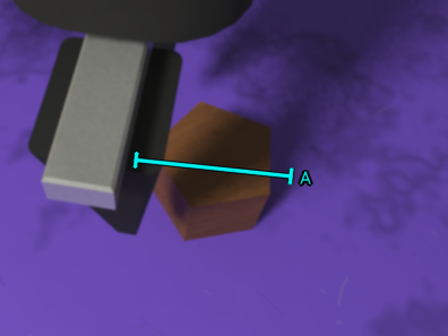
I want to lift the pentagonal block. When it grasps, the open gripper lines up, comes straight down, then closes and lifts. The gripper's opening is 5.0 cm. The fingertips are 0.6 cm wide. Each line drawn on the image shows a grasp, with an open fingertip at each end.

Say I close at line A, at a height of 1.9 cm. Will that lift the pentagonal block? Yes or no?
Yes
